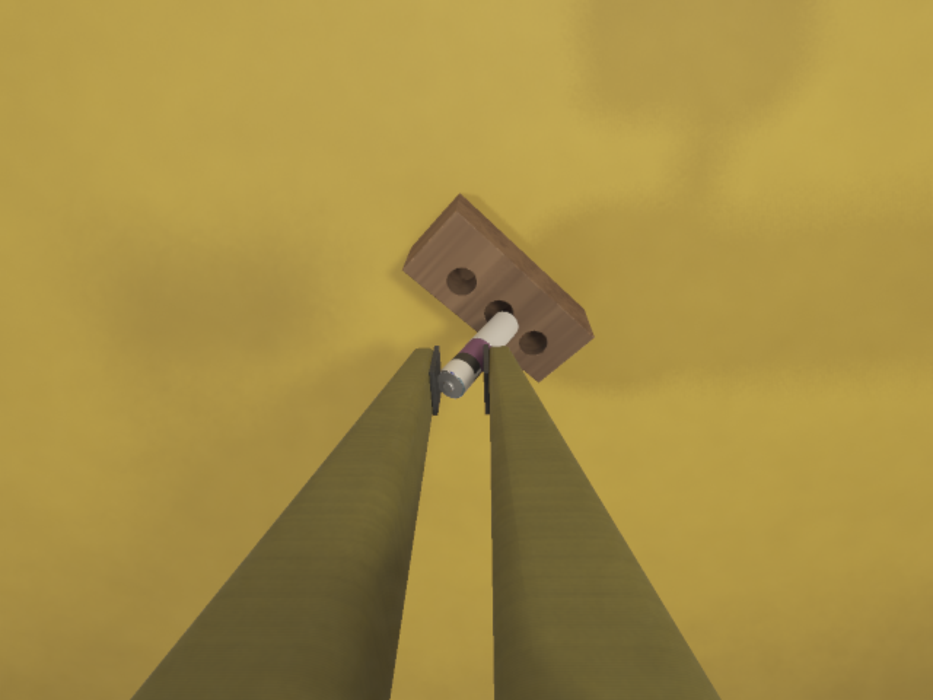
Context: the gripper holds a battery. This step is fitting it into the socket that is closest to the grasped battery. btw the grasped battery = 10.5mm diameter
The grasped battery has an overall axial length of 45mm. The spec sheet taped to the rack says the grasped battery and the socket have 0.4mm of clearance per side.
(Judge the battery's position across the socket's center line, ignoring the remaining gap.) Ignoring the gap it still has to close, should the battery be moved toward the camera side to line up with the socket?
Yes

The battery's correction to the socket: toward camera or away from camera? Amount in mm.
Toward camera, 2.1 mm.

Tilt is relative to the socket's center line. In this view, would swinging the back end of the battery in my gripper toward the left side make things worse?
Yes

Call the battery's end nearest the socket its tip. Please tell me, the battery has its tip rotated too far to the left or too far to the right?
Too far to the right.

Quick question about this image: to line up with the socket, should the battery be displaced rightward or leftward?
It should be displaced leftward.

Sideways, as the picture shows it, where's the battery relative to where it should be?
Too far right

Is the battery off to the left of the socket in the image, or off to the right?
It's off to the right.
